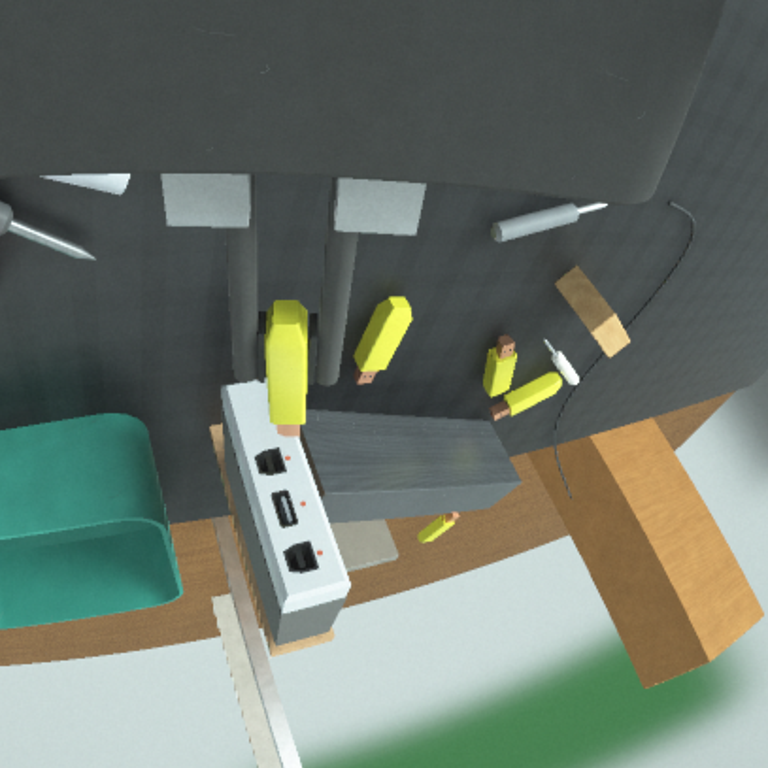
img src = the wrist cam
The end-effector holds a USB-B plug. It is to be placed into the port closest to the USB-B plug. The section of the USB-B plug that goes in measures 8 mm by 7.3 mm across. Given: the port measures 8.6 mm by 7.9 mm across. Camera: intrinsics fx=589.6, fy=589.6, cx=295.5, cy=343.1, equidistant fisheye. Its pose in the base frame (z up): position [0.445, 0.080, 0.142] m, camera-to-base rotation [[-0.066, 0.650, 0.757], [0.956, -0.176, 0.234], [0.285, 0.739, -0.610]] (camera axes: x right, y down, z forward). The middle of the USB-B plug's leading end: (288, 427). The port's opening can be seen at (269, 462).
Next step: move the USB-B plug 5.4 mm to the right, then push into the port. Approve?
Not yet. That move goes the wrong way. Tilt the USB-B plug's rear end 4 deg to the right, pivoting on its leading end. Turn it 18 deg anticlockwise, as seen from its rear end. Move the USB-B plug 5.4 mm to the left. Then slide it straight in.

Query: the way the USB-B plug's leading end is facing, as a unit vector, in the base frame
[1.00, 0.06, 0.03]

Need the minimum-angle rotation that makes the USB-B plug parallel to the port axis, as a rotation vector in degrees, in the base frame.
[0, 2, -4]

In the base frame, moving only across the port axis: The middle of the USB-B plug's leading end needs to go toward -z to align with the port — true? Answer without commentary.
yes

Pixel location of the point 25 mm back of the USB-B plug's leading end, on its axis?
(287, 380)

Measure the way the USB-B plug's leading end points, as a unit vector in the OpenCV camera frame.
[0.00, 0.66, 0.75]

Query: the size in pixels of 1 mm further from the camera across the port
2.4

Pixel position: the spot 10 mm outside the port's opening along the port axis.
(270, 448)

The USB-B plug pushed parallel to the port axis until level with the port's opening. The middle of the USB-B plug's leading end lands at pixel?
(284, 462)

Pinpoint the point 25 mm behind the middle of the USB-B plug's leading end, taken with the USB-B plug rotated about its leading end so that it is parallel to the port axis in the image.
(293, 381)
